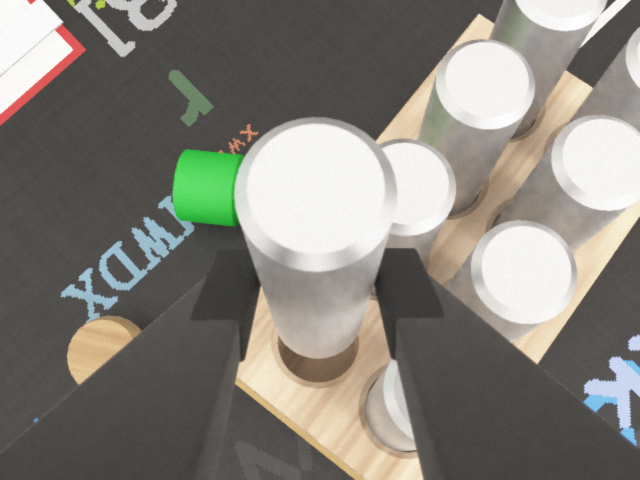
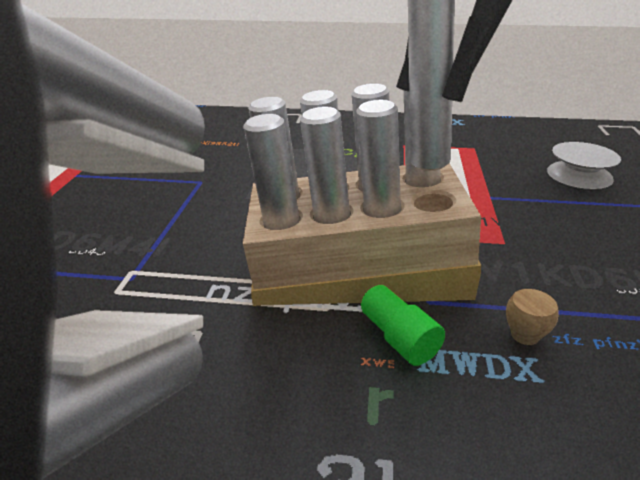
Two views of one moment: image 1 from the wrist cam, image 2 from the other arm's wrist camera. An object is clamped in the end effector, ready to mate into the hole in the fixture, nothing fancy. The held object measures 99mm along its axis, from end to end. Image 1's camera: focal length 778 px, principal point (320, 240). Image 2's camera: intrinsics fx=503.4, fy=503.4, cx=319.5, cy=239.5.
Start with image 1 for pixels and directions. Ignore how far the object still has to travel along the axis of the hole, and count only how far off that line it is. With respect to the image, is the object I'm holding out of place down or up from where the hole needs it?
up
